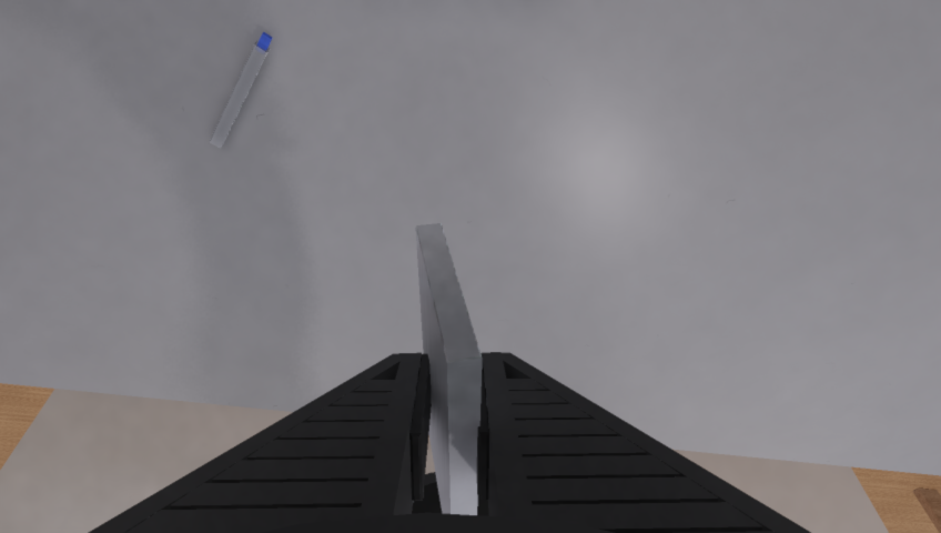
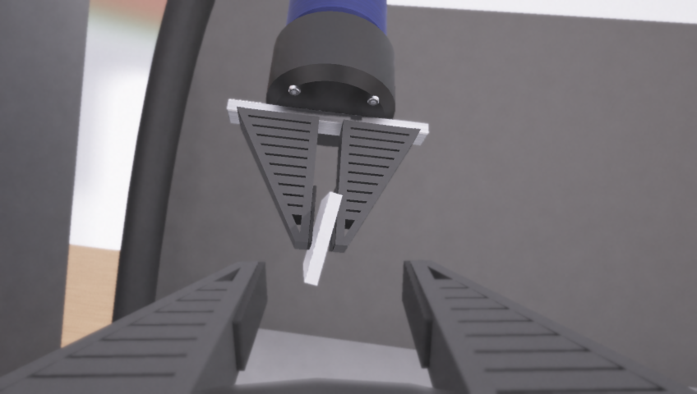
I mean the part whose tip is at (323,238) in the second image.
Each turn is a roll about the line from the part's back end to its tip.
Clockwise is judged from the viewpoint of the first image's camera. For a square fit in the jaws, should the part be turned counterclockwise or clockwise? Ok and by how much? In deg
clockwise, 10.5 degrees

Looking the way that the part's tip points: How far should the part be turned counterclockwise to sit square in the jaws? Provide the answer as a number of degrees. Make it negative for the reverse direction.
-10.5

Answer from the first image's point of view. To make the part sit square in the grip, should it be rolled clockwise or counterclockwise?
clockwise

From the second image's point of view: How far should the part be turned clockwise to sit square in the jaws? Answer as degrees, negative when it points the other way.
-10.5

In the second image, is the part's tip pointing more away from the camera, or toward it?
toward

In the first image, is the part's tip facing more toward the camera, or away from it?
away
